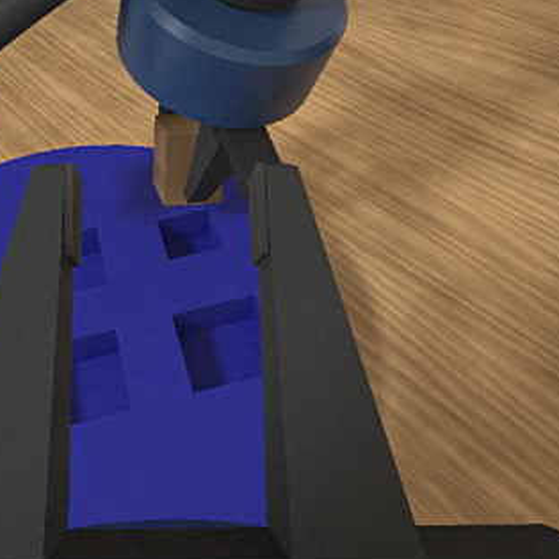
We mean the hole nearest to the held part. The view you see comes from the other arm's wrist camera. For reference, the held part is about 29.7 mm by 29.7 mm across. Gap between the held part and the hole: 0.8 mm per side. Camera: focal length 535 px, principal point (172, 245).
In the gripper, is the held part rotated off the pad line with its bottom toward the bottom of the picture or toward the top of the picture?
down
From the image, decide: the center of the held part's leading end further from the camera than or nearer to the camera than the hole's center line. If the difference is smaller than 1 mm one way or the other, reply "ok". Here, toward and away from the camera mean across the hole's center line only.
further
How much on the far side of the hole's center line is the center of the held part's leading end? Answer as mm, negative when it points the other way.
2.0
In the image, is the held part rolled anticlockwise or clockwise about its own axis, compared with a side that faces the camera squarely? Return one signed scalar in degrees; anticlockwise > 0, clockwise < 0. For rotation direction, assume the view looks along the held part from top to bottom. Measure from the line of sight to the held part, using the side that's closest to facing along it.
15
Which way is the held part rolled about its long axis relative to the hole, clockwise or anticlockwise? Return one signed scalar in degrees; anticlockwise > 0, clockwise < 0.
0
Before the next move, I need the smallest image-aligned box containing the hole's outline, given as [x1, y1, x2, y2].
[156, 208, 222, 260]
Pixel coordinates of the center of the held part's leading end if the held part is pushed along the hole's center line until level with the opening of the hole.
(189, 231)
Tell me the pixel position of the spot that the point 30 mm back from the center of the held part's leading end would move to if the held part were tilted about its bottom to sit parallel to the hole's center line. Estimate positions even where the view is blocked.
(181, 149)
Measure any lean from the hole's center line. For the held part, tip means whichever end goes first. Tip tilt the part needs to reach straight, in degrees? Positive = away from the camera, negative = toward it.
+19°
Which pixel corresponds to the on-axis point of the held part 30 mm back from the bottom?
(188, 139)
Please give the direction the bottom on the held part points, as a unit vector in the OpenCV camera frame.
[-0.04, 0.87, 0.50]
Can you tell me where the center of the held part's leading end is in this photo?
(185, 193)
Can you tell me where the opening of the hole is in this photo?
(188, 233)
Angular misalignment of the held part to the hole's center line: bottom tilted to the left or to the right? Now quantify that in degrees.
left, 8 degrees
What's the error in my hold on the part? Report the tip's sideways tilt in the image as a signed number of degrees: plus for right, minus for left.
-8°
